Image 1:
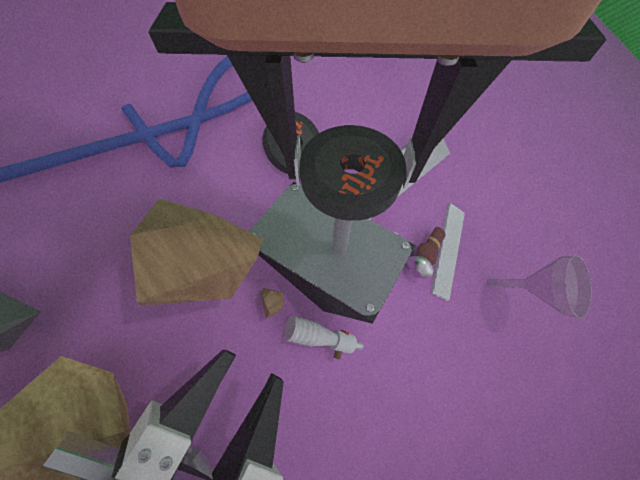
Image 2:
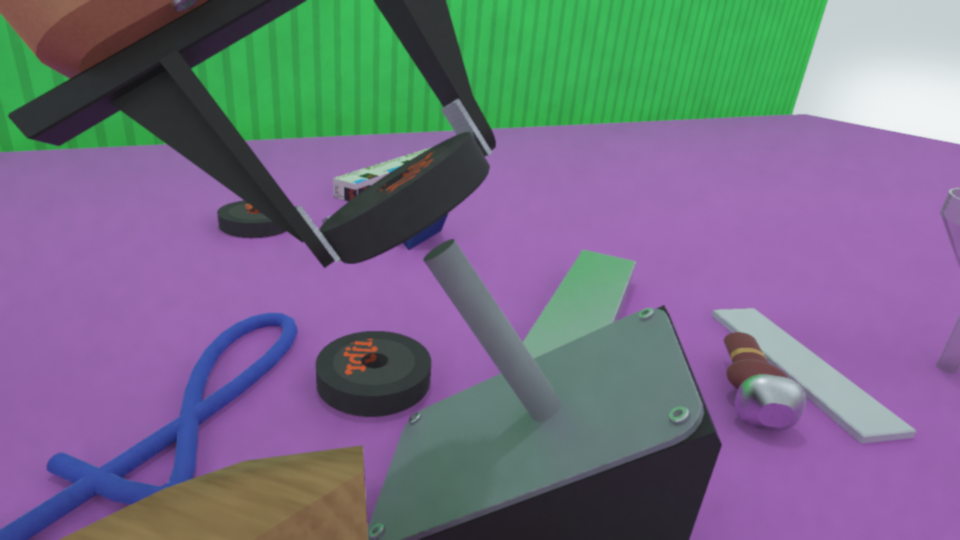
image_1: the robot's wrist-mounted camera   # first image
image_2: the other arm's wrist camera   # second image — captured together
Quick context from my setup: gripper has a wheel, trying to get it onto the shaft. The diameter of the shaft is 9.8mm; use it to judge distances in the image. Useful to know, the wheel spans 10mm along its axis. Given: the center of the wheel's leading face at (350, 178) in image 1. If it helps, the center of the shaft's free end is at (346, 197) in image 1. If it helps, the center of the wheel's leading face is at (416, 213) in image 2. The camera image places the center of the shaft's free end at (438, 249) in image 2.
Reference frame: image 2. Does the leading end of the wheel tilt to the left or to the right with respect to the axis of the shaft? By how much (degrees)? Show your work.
Leading end at (416, 213)
10 mm back along its center line: (394, 180)
If it were straight, that would be at (394, 180)
The difference has a component of 0.3 px to the right
At about 3.96 px/mm, that's 0.3 / 3.96 = 0.1 mm
Its tail end leans asin(0.1 / 10) = 1° that way, so its leading end points to the left
=> Left, 1°
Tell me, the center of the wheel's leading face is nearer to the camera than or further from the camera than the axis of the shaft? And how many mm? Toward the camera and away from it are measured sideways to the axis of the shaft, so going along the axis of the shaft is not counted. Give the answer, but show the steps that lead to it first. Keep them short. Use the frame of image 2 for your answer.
Image 2: leading end at (416, 213), shaft at (438, 249)
Image 1: leading end at (350, 178), shaft at (346, 197)
Let g be the gap along the axis, d the offset away from image 2's camera, and s the offset to the right in image 2
s ≈ 0.5 mm
In image 2 it looks 10.9 mm out along the axis: 0.97 g + 0.23 d = 10.9
In image 1 it looks 8.4 mm out along the axis: 0.59 g + 0.8 d - 0.04 s = 8.4
Solving: g = 10.6 mm, d = 2.7 mm
=> Further, 2.7 mm
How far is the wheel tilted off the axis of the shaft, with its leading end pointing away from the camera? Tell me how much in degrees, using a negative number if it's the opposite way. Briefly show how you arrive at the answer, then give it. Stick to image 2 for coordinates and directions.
If it were straight, the wheel would be seen about 81° from end-on
It's seen about 80° from end-on
Its tail end leans 81 - 80 = 1° nearer to the camera, so its leading end points further from the camera
=> 1
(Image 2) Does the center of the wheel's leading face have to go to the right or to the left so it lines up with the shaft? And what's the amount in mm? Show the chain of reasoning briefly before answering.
Leading end at (416, 213), shaft at (438, 249)
Gap along the axis ≈ 10.6 mm
Pushed straight on, it lands at (439, 246)
Its miss has a component of 1.9 px to the right
Scale that way ≈ 3.83 px/mm
Offset = 1.9 / 3.83 = 0.5 mm
=> Left, 0.5 mm
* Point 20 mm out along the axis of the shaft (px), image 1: (350, 168)
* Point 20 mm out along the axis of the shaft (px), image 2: (394, 184)
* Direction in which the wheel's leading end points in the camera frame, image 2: [0.51, 0.80, 0.32]
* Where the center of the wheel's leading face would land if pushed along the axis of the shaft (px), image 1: (348, 192)
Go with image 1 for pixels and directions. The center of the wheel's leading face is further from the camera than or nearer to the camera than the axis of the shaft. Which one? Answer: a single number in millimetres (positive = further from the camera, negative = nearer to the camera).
2.6
